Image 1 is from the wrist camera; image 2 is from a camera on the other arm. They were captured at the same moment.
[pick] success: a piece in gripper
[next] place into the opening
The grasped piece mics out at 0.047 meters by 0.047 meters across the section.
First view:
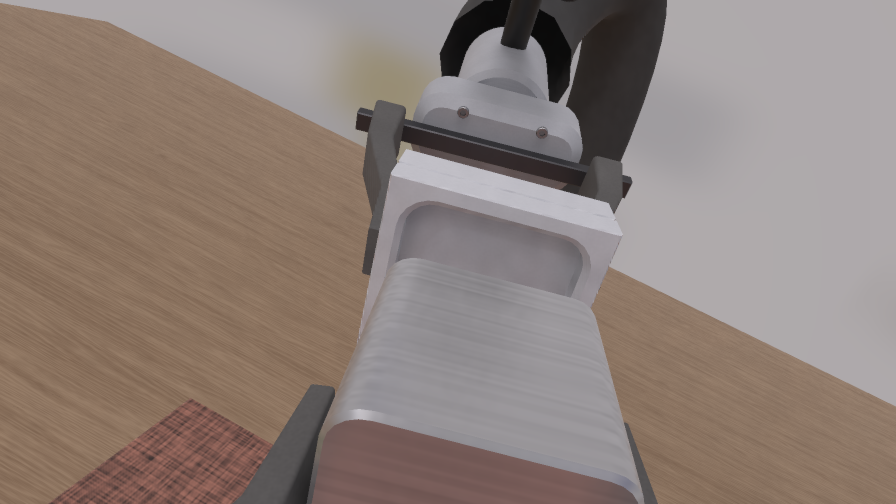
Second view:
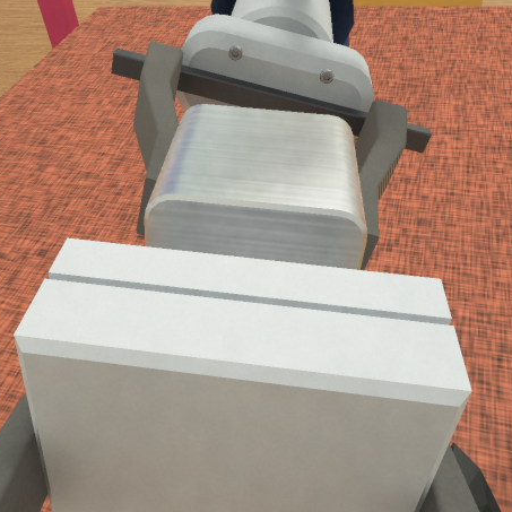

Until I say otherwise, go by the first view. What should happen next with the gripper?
It's lined up and straight, so guide it straight in.
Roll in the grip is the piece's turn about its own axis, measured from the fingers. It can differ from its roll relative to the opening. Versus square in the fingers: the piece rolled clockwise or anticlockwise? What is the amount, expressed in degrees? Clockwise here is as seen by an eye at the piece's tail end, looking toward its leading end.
clockwise, 10°
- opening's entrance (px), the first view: [476, 303]
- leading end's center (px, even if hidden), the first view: [470, 361]
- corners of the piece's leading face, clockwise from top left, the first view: [394, 253], [599, 307], [534, 452], [360, 408]
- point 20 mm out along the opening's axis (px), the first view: [471, 346]
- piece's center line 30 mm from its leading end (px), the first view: [460, 464]
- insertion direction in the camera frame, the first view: [0.10, -0.44, 0.89]
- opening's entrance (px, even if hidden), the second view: [238, 380]
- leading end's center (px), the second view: [248, 291]
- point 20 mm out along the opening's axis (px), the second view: [247, 309]
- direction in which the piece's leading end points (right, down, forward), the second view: [-0.12, 0.57, -0.81]
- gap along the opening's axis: 25.9 mm
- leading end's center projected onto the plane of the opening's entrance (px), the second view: [237, 380]
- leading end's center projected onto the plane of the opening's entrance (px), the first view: [476, 303]
